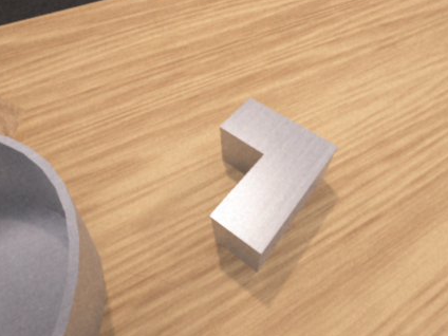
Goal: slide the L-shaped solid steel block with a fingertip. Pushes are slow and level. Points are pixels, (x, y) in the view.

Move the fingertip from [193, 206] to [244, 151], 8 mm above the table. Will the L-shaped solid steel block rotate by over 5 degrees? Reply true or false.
true
